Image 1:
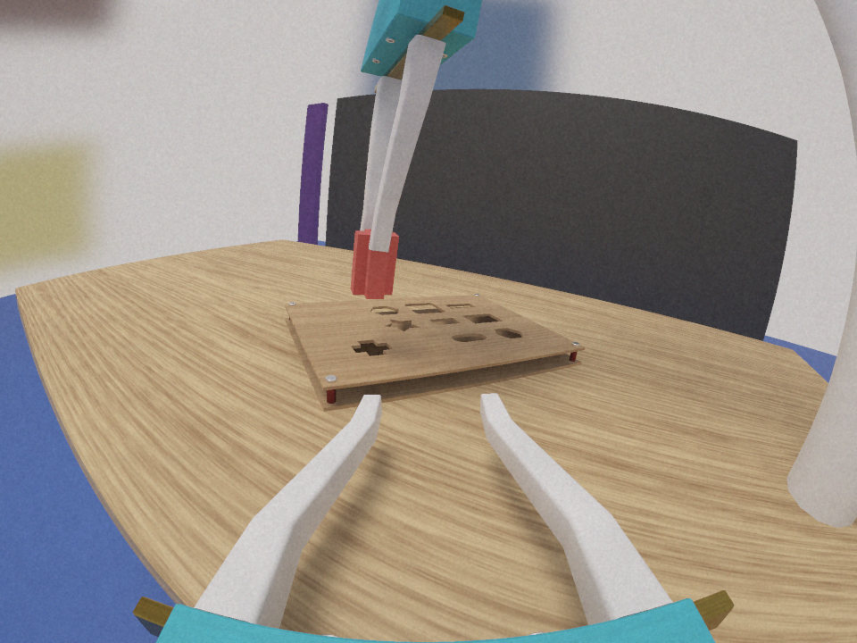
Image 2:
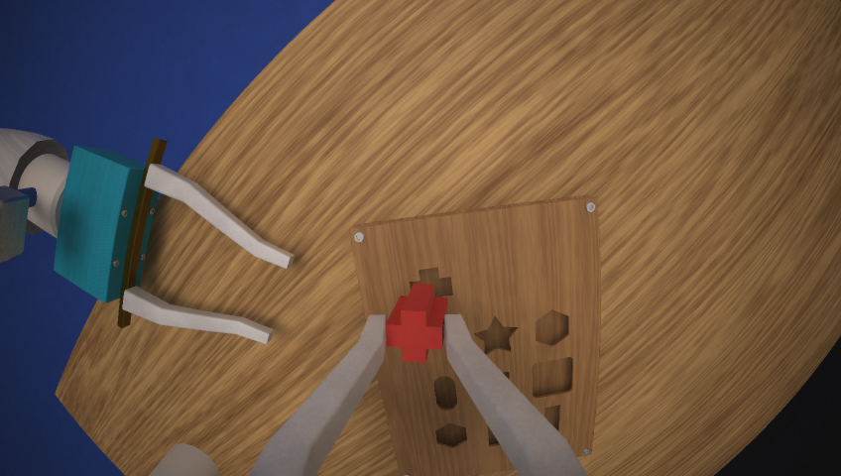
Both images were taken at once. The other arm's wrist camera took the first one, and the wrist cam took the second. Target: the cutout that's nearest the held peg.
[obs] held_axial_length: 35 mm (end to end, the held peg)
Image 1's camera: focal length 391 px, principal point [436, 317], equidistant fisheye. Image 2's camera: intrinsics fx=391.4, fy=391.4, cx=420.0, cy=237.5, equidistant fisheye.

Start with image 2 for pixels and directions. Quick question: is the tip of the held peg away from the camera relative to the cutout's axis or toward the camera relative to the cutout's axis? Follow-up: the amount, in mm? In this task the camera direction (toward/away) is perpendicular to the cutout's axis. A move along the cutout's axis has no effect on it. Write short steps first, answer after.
Image 2: tip at [424, 306], cutout at [431, 288]
Image 1: tip at [371, 292], cutout at [371, 347]
Let g be the gap along the axis, d the offset away from image 2's camera, and s the offset to the right in image 2
s ≈ -3.3 mm
In image 2 it looks 8.8 mm out along the axis: 0.31 g + 0.95 d + 0.02 s = 8.8
In image 1 it looks 32.5 mm out along the axis: 0.92 g + 0.07 d + 0.38 s = 32.5
Solving: g = 36.9 mm, d = -2.7 mm
Answer: Toward, 2.7 mm
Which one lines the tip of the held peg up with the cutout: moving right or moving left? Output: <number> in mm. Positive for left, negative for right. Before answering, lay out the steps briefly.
Tip at [424, 306], cutout at [431, 288]
Gap along the axis ≈ 36.8 mm
Pushed straight in, it lands at [425, 283]
Its miss has a component of 5.6 px left
Scale that way ≈ 1.73 px/mm
Offset = 5.6 / 1.73 = 3.2 mm
Answer: -3.2
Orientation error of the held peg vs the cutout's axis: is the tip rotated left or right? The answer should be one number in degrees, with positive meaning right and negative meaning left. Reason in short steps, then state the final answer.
Tip at [424, 306]
30 mm back along its center line: [415, 332]
If it were straight, that would be at [422, 331]
The difference has a component of 6.7 px left
At about 2.4 px/mm, that's 6.7 / 2.4 = 2.8 mm
Its rear end leans asin(2.8 / 30) = 5° that way, so its tip points right
Answer: 5
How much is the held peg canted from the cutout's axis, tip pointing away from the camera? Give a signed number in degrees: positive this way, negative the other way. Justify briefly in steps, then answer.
If it were straight, the held peg would be seen about 21° from end-on
It's seen about 22° from end-on
Its rear end leans 22 - 21 = 1° away from the camera, so its tip points toward the camera
Answer: -1
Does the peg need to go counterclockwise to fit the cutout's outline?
Yes
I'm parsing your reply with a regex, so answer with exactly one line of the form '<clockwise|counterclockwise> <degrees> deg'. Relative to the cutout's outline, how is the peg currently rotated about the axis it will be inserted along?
clockwise 8 deg
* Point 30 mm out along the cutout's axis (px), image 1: [374, 301]
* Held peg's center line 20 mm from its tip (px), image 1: [374, 259]
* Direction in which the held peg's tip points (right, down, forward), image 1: [-0.15, 0.91, 0.38]
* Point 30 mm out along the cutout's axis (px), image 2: [430, 306]
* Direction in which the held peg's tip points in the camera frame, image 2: [0.13, -0.20, 0.97]
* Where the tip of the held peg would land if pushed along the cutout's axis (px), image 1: [368, 349]
